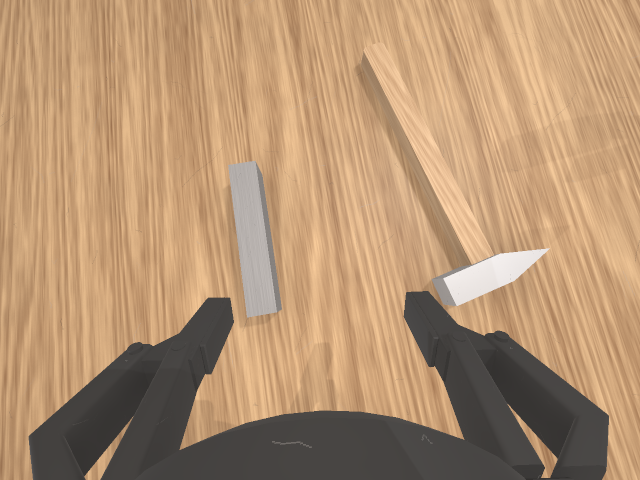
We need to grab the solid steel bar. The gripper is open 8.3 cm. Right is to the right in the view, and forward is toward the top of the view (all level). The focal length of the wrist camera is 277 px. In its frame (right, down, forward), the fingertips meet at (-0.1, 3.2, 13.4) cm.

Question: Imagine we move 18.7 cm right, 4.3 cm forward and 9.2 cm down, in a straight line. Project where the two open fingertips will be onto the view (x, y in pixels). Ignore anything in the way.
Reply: (492, 248) and (590, 245)

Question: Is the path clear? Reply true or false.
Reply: false

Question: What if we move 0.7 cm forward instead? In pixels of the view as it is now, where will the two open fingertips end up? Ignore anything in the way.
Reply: (233, 294) and (403, 288)

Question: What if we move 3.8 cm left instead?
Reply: (153, 309) and (326, 304)

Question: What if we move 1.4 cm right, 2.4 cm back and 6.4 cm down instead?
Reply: (278, 337) and (397, 334)
